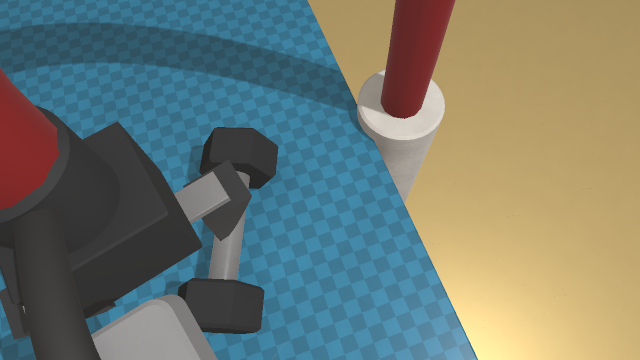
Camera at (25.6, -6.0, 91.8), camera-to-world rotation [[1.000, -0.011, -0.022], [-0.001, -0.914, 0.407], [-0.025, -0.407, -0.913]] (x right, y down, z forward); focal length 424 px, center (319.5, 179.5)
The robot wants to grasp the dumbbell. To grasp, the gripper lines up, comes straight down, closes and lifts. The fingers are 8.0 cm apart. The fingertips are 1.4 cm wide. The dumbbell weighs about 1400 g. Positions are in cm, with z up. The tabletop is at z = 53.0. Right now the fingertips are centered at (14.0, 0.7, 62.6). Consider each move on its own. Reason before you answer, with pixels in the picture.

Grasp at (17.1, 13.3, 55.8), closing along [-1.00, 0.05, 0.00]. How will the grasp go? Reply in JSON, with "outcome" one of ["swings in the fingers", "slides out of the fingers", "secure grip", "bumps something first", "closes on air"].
Open fingertips: (200, 149) and (282, 151)
Their height above the table: 2.8 cm
Way in: clear.
The fingers overlap it by 3.4 cm from their tips.
Width at the pads: 7.2 cm
Once gripped, the pads press on it head-on.
Weight: about 1400 g
Center of mass: (229, 227), 8.2 cm horizontally from the middle of where it's gripped
That's more twist than the pads can resist.
Answer: {"outcome": "swings in the fingers"}

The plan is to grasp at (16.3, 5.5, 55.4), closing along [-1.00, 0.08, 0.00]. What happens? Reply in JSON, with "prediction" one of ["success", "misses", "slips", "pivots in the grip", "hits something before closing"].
Open fingertips: (183, 226) and (271, 232)
Their height above the table: 2.4 cm
Way in: clear.
The fingers overlap it by 1.9 cm from their tips.
Width at the pads: 2.4 cm
Once gripped, the pads press on it head-on.
Weight: about 1400 g
Center of mass: (229, 227), 0.1 cm horizontally from the middle of where it's gripped
The pads can hold that.
Answer: {"prediction": "success"}
